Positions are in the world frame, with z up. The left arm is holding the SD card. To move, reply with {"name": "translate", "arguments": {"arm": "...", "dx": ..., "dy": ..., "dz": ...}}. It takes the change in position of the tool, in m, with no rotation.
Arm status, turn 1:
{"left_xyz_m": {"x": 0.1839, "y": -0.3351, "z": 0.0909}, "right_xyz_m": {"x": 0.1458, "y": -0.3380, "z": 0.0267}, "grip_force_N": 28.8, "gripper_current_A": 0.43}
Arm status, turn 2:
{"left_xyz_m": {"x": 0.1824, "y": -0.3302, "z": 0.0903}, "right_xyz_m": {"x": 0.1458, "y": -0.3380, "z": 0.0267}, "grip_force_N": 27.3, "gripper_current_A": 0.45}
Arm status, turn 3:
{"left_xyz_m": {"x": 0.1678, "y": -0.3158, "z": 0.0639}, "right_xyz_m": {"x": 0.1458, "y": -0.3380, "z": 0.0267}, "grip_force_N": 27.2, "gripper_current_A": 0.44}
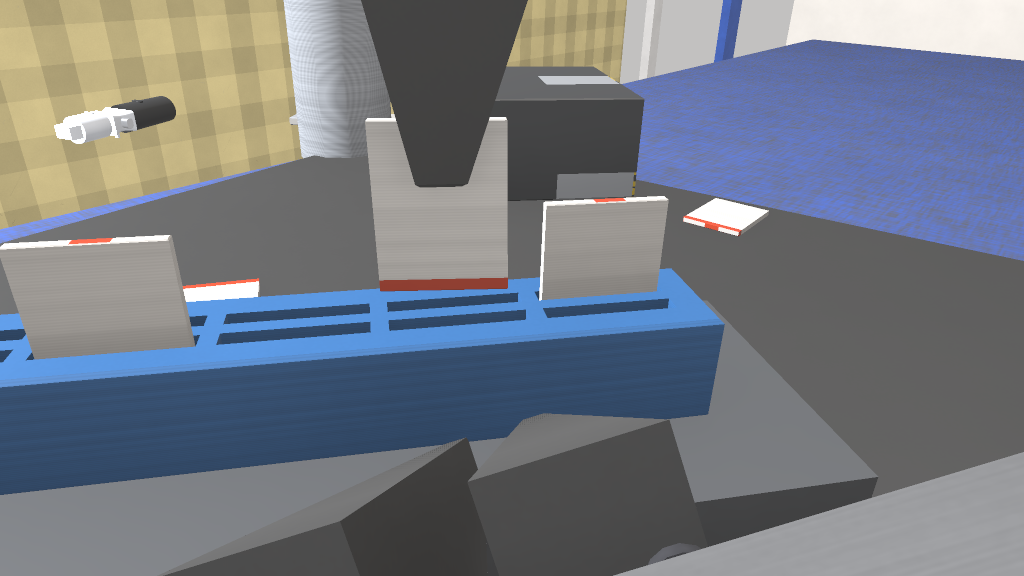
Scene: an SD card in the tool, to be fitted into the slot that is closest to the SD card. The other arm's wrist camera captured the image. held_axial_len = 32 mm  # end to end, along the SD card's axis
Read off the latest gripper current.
0.44 A
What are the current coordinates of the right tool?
{"x": 0.1458, "y": -0.3380, "z": 0.0267}
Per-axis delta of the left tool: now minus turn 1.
{"x": -0.0161, "y": 0.0193, "z": -0.0270}
